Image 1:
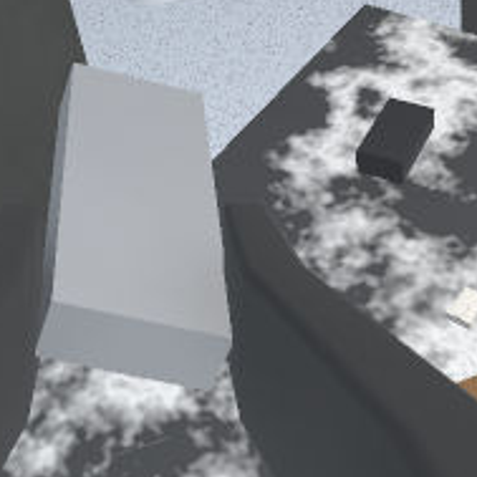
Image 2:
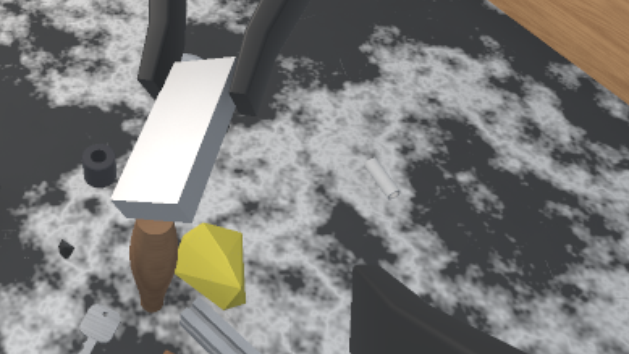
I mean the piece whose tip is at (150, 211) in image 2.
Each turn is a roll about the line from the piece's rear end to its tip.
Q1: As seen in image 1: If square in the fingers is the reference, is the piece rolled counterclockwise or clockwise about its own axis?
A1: clockwise
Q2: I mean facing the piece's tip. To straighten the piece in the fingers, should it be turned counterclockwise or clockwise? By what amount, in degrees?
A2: 17 deg clockwise
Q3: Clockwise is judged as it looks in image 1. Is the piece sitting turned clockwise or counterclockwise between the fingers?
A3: clockwise
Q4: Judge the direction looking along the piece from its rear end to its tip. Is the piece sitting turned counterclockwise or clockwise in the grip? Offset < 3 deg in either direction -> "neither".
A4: clockwise
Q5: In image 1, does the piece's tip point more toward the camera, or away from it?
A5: away
